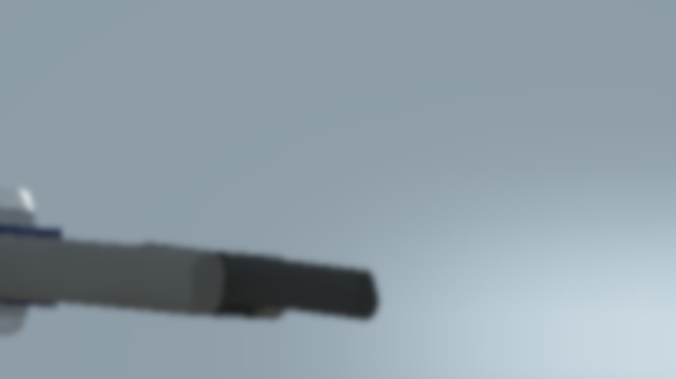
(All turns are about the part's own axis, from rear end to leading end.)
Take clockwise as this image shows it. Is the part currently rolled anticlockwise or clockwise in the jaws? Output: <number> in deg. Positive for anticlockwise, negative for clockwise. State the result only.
+29.2
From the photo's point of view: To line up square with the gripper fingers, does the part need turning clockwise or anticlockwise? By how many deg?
Clockwise, 29.2°
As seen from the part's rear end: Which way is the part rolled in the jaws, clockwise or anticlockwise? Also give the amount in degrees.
Clockwise, 29.2°
